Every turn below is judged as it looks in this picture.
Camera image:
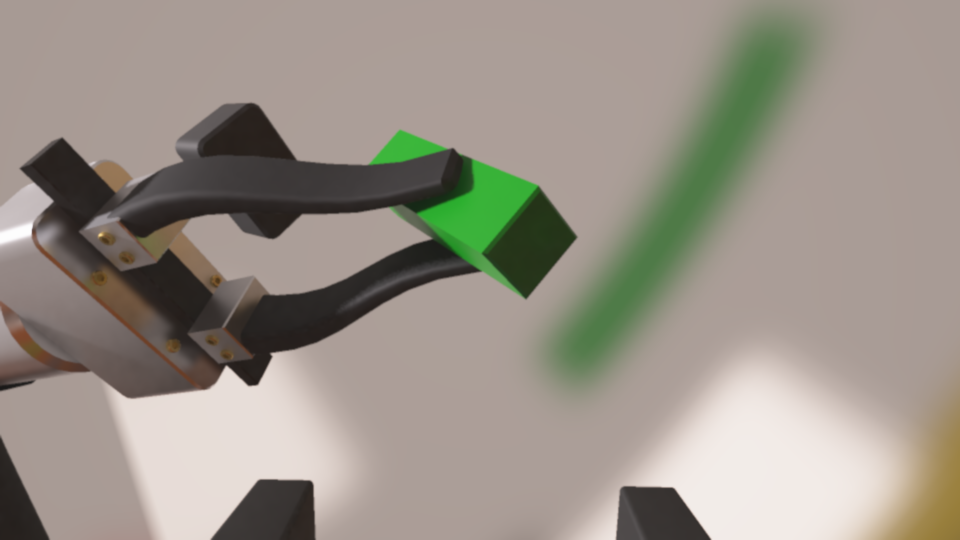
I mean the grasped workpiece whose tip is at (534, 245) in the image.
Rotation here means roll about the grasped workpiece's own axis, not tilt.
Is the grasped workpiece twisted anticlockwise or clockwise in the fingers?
anticlockwise
